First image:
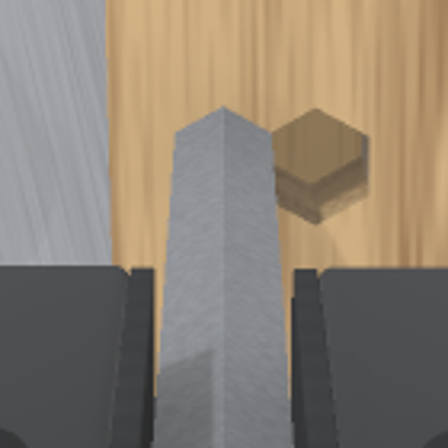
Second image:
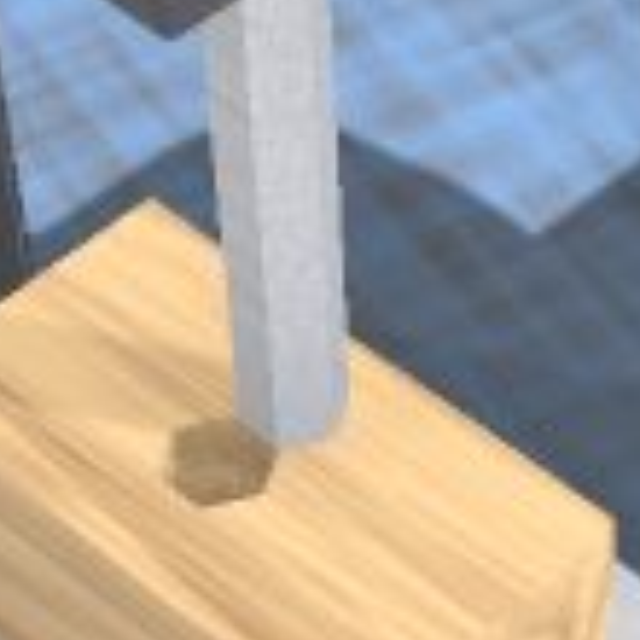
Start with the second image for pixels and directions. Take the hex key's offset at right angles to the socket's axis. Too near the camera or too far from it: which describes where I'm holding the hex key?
Too far from it.
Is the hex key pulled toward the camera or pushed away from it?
pushed
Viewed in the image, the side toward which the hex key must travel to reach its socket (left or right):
Left
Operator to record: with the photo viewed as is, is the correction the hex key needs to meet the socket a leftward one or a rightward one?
Leftward
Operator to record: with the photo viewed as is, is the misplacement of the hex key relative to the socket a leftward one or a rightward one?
Rightward
